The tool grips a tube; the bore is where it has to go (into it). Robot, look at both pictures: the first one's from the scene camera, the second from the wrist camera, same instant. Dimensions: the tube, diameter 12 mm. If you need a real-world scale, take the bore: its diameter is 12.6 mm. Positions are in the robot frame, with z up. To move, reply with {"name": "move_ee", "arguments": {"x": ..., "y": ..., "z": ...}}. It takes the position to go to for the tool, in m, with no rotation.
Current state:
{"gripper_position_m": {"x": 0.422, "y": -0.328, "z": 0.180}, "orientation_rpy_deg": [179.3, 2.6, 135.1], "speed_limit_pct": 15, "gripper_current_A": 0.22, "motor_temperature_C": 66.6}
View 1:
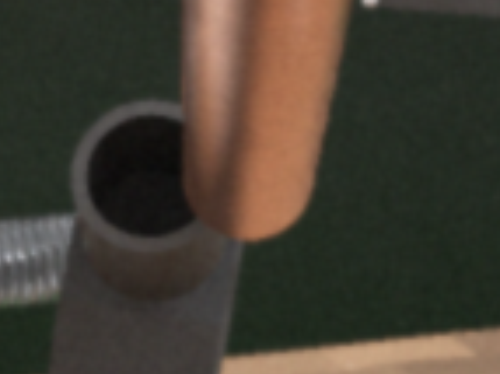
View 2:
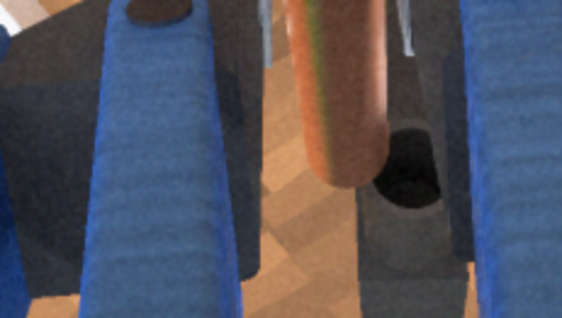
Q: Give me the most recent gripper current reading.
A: 0.22 A
